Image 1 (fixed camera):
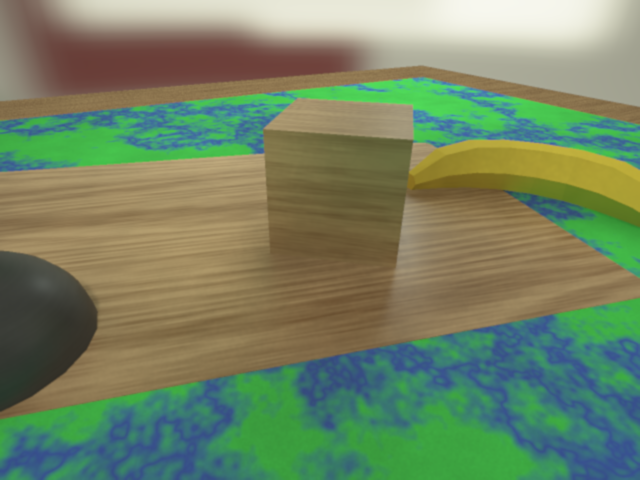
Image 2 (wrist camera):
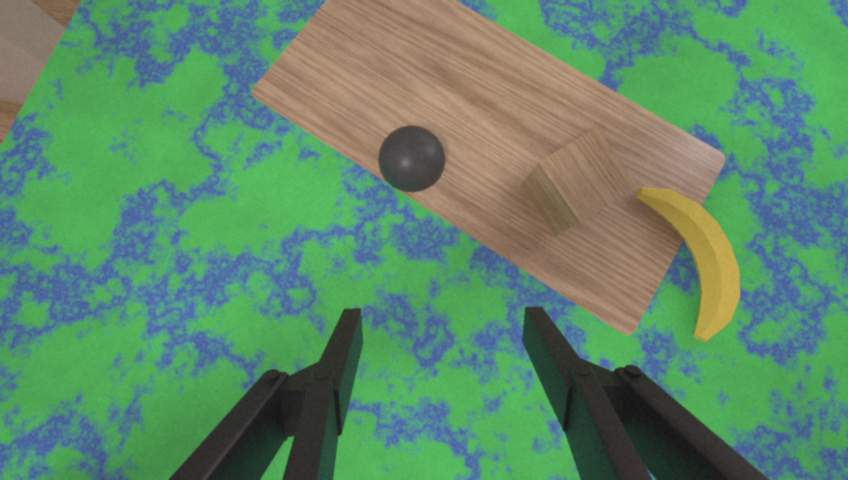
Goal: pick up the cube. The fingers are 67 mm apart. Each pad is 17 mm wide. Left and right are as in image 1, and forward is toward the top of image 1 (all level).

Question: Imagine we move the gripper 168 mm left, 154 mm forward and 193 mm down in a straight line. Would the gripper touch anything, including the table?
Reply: No
